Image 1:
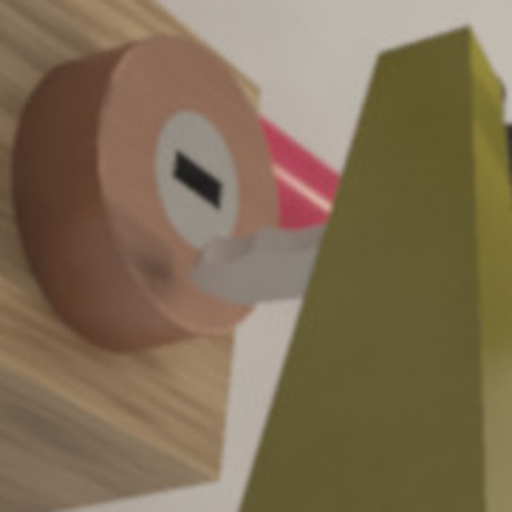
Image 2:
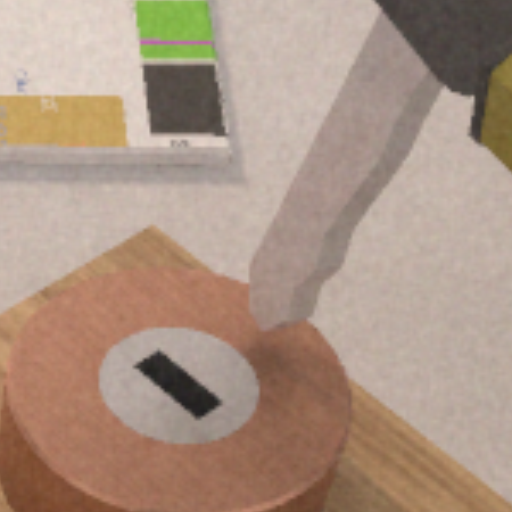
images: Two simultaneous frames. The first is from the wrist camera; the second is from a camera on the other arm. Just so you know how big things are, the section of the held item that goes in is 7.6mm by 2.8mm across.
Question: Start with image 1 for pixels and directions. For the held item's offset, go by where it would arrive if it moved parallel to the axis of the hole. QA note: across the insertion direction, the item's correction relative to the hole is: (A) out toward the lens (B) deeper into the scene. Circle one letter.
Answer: B

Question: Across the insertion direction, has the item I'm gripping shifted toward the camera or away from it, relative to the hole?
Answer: It has shifted toward the camera.

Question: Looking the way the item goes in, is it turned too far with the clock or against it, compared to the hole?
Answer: With it

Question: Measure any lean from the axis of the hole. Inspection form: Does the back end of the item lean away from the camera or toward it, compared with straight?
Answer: The back end leans 9.8° toward the camera.

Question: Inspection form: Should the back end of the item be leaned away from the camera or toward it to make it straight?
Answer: The back end should be leaned 9.8° away from the camera.

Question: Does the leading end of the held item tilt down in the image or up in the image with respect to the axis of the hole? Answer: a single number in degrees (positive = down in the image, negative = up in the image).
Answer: -4.6

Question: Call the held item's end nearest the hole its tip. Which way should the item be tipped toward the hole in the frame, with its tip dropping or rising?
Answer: dropping
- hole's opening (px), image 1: (197, 180)
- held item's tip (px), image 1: (199, 270)
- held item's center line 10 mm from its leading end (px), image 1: (282, 260)
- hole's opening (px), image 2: (178, 384)
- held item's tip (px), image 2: (269, 320)
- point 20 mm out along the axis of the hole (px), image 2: (219, 211)
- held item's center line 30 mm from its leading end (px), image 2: (421, 40)
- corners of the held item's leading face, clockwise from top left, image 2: (250, 313), (277, 308), (289, 327), (262, 331)
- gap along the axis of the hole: 1.9 mm
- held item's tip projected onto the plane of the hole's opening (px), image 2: (265, 335)
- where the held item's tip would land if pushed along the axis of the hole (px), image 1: (183, 274)

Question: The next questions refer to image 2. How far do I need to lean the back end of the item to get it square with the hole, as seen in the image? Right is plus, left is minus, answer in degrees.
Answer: -10.0°
